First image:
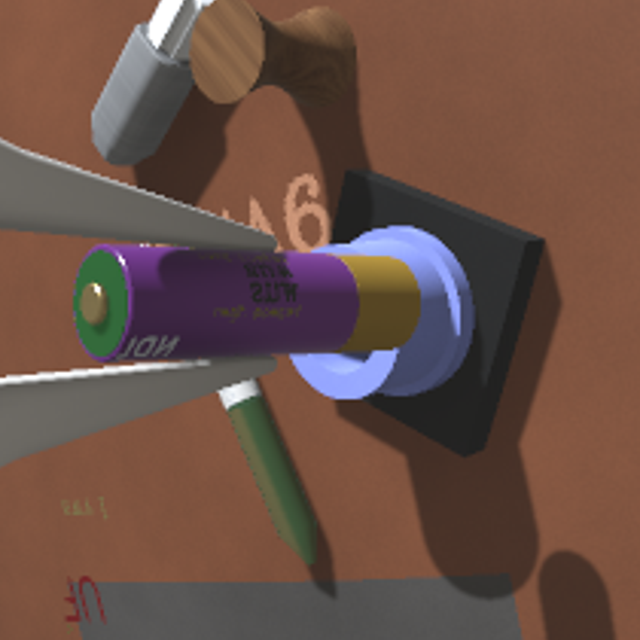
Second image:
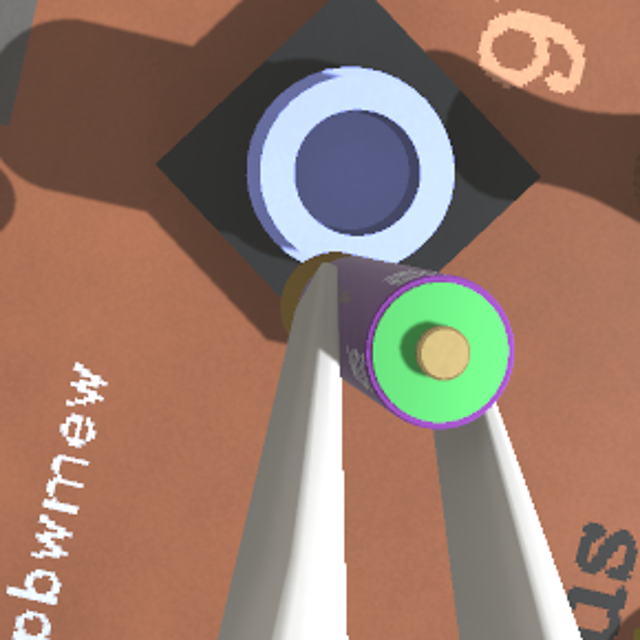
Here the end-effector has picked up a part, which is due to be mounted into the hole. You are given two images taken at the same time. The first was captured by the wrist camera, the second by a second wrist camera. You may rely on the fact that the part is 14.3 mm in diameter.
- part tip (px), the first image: [387, 303]
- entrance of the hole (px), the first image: [337, 323]
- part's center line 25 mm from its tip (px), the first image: [259, 303]
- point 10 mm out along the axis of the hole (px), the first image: [296, 330]
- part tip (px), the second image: [334, 306]
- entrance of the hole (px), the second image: [357, 172]
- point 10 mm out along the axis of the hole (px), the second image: [363, 174]
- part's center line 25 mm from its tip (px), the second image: [378, 325]
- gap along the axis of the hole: 8 mm
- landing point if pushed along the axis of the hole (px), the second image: [331, 299]
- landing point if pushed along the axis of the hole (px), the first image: [417, 298]
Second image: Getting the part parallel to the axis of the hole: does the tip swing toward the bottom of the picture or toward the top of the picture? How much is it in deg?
2° up
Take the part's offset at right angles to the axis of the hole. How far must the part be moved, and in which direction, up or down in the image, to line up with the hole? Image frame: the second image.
17 mm up
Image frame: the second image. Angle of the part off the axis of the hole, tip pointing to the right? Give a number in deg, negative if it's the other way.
-8
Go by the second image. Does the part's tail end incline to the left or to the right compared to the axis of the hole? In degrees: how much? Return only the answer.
8° right
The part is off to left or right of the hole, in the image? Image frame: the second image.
Left
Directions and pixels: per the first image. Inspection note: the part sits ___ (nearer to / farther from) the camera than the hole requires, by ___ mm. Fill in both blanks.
Nearer to, 18 mm
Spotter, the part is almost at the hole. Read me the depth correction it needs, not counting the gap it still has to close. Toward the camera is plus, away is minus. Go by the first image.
-18 mm
